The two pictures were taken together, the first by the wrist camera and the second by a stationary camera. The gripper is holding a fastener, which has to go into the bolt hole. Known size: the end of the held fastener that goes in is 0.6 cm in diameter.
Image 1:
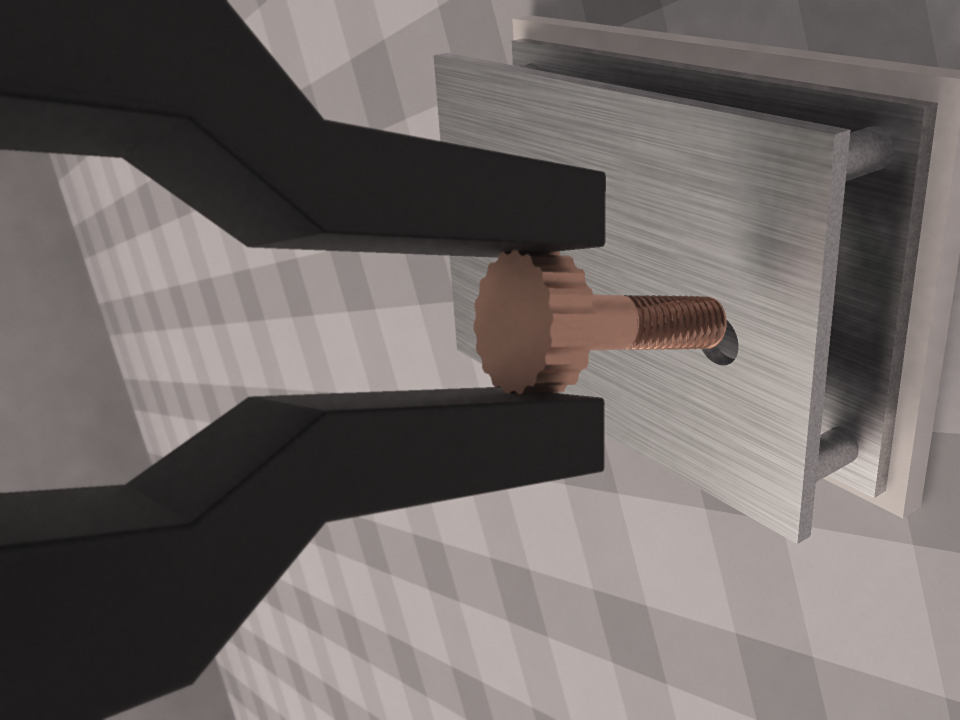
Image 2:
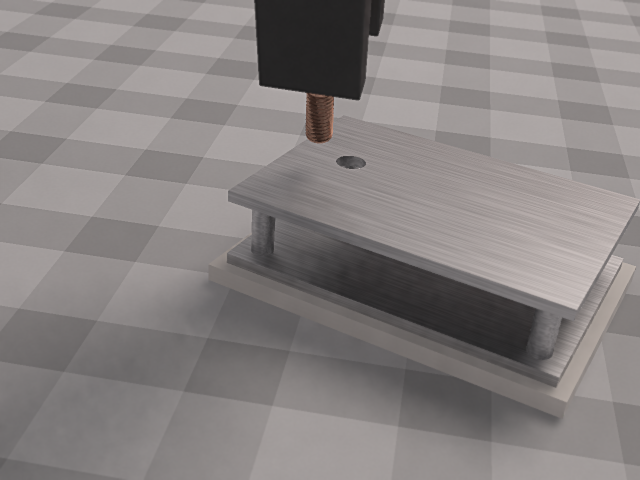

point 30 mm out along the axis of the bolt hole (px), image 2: (363, 31)
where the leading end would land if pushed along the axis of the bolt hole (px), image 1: (753, 304)
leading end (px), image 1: (709, 322)
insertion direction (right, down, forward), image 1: [0.81, -0.30, 0.50]
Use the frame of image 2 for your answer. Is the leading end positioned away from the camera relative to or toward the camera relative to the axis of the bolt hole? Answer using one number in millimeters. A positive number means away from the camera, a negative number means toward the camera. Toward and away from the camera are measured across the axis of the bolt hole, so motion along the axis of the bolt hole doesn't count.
-3.3
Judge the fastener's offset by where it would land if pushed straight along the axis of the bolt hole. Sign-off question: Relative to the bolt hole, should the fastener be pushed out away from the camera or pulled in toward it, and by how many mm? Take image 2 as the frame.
Out away from the camera, 3.3 mm
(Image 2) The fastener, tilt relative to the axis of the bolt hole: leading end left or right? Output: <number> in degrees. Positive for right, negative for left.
2
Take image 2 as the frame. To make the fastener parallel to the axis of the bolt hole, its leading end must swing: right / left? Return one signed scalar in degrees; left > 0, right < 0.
2
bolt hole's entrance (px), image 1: (717, 339)
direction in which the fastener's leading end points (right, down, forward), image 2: [-0.02, 0.68, 0.73]
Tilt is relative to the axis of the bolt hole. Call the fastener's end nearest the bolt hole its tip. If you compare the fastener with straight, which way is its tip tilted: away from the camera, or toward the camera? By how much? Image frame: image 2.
Away from the camera, 17 degrees
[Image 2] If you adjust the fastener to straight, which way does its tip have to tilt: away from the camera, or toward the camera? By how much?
Toward the camera, 17 degrees
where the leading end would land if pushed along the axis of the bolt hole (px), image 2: (316, 165)
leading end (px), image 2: (319, 135)
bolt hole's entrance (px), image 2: (351, 162)
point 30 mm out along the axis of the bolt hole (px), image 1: (524, 421)
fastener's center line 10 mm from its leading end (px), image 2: (320, 98)
